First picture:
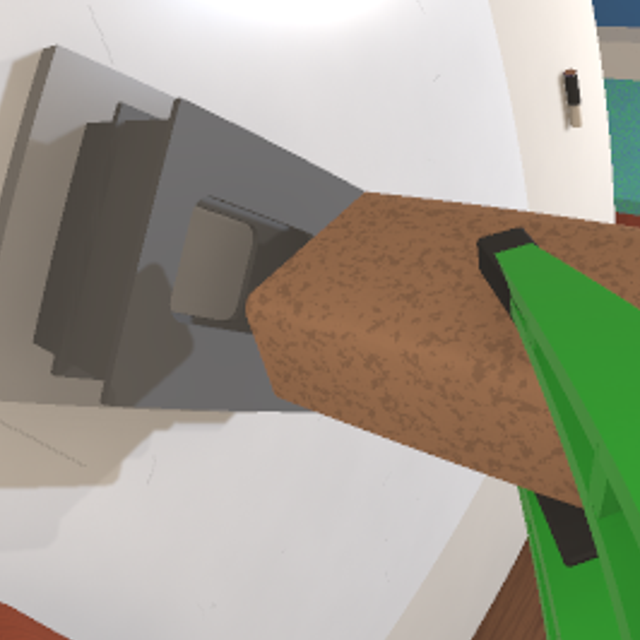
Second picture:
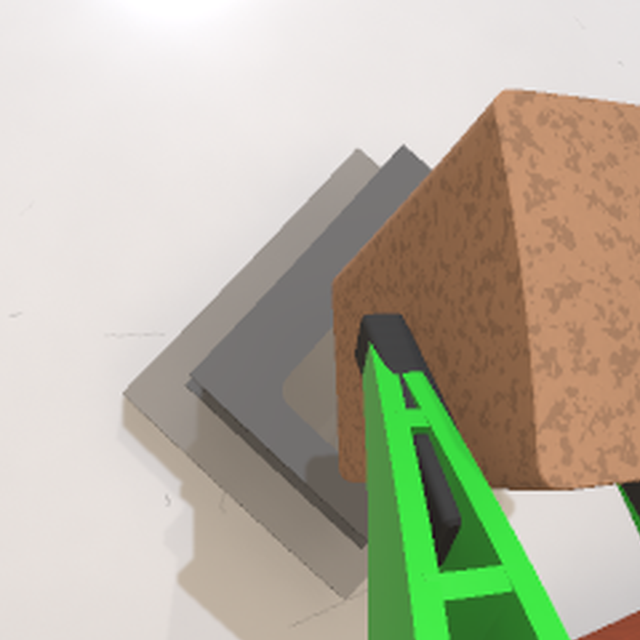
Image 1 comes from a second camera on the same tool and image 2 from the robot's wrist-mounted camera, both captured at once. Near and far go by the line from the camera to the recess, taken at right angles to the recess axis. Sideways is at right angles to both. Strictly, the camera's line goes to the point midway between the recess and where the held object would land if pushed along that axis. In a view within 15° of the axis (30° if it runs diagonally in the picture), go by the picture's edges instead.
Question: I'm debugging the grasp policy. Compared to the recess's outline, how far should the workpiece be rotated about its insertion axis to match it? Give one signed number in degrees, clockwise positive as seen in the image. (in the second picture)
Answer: 43.9°
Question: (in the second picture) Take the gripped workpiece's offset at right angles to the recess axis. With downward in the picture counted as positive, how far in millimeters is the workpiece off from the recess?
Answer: +4 mm
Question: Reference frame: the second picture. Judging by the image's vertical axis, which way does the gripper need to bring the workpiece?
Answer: Up
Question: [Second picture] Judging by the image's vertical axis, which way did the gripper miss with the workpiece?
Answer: Down
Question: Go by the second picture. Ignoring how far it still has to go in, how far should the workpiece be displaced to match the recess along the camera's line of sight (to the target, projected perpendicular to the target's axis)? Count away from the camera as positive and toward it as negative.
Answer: +8 mm
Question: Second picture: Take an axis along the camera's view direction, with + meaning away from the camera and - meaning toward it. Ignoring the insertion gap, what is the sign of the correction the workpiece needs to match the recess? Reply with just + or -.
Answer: +
